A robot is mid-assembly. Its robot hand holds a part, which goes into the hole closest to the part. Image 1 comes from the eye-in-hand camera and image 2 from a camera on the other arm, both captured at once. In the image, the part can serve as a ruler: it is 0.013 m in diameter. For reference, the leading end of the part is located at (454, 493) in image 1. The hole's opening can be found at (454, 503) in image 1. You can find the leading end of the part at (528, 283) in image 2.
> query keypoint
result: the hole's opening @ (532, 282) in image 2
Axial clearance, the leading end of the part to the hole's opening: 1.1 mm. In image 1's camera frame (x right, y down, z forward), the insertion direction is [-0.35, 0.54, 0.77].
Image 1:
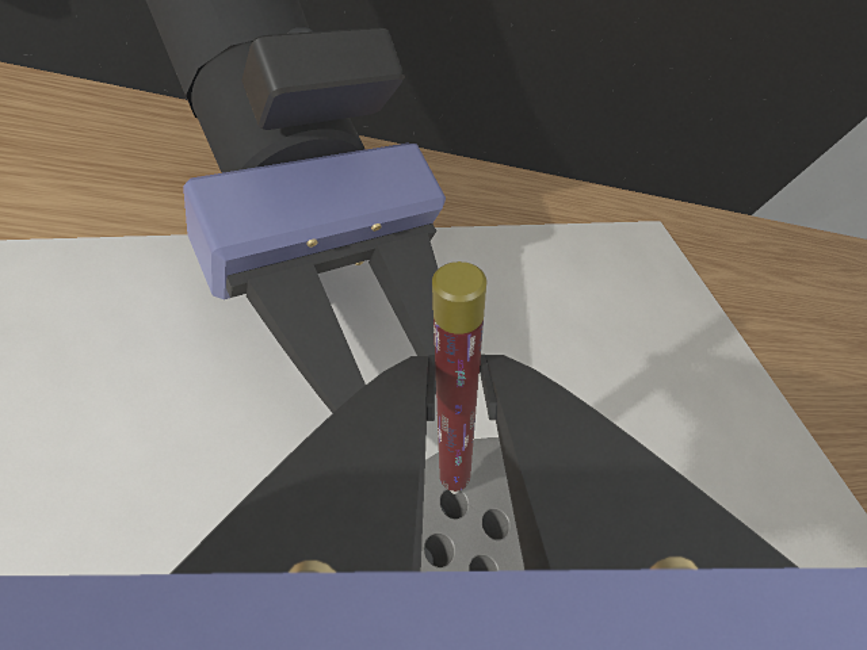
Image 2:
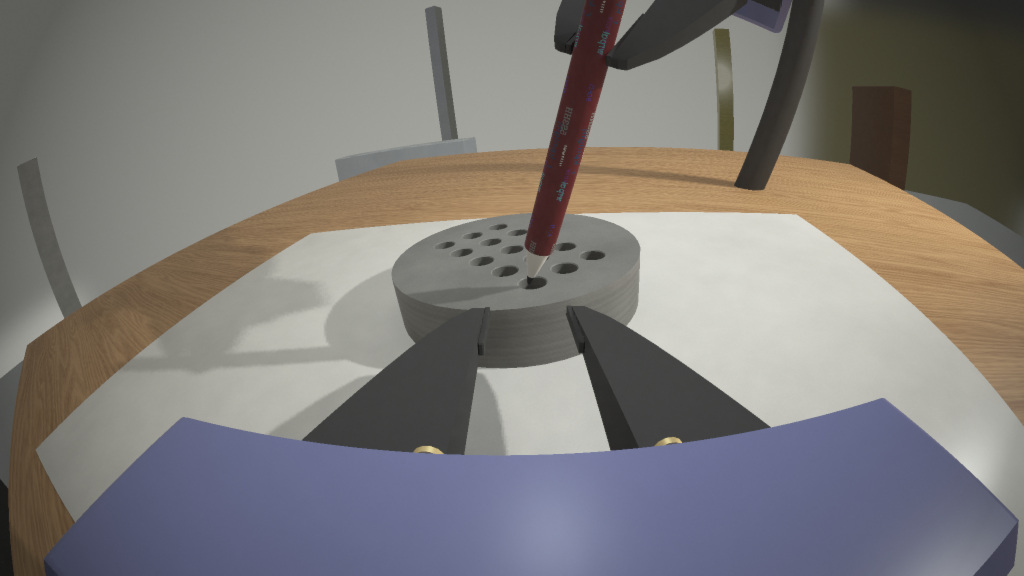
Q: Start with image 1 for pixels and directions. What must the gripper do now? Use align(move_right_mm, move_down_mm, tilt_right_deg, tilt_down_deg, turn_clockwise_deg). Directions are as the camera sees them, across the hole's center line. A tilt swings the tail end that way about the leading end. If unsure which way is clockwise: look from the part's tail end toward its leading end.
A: align(0.3, 3.8, 22, 3, 0)
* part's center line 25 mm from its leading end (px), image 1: (455, 472)
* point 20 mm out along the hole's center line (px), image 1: (472, 490)
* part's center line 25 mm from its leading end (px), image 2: (541, 239)
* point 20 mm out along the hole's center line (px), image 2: (528, 242)
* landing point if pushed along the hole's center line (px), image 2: (528, 285)
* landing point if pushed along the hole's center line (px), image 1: (453, 494)
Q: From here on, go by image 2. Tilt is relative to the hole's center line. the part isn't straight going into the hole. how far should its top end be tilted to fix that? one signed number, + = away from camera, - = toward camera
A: +14°
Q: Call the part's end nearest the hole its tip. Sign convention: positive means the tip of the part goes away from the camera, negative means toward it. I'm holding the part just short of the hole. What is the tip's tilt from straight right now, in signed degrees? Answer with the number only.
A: 14
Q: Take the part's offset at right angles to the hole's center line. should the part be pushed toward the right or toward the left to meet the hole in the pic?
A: toward the right
